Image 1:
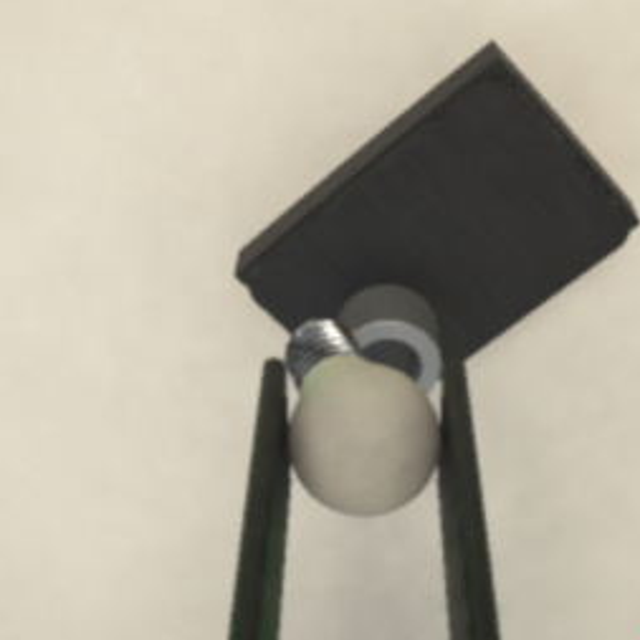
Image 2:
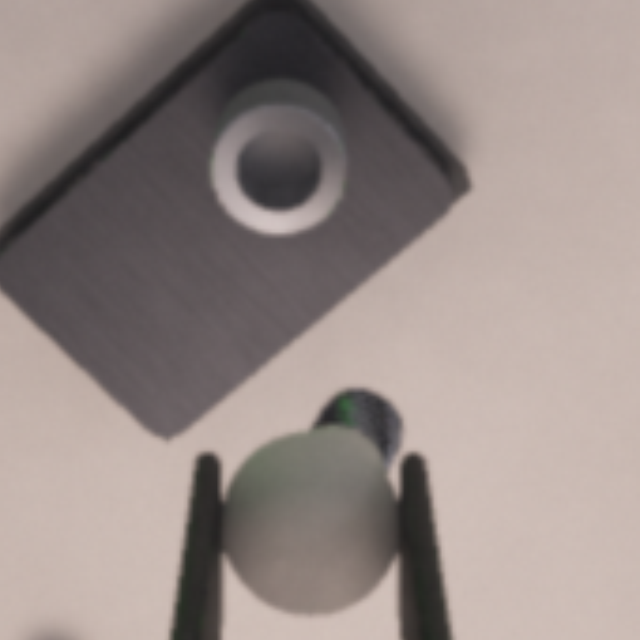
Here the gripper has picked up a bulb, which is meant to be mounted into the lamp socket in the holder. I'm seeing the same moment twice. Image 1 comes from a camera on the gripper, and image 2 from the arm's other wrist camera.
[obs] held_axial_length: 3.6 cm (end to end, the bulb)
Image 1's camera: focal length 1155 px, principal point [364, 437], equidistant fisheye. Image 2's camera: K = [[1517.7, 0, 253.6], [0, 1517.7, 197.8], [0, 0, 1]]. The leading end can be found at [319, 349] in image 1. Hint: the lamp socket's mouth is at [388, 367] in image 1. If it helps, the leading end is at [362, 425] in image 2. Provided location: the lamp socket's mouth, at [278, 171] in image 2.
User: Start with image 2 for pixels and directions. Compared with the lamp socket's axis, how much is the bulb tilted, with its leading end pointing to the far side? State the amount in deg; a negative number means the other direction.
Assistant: 0
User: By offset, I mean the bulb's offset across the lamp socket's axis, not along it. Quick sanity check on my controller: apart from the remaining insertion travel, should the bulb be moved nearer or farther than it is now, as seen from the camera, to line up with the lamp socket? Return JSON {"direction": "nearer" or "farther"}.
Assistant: {"direction": "nearer"}
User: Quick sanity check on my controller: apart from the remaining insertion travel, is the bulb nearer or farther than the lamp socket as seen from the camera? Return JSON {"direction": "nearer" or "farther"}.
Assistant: {"direction": "farther"}
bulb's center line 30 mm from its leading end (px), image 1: [373, 458]
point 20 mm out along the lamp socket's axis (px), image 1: [390, 427]
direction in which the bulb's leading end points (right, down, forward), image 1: [-0.28, -0.56, 0.78]
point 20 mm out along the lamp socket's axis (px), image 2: [275, 216]
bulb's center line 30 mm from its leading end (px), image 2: [300, 542]
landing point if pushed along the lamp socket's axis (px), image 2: [355, 322]
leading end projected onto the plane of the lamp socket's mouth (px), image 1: [325, 253]
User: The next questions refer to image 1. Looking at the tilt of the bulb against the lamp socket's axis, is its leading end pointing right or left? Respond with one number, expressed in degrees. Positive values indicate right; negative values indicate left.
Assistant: -16
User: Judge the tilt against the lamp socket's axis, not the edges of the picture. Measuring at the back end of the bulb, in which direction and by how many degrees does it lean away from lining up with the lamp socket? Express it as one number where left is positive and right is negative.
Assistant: -16°
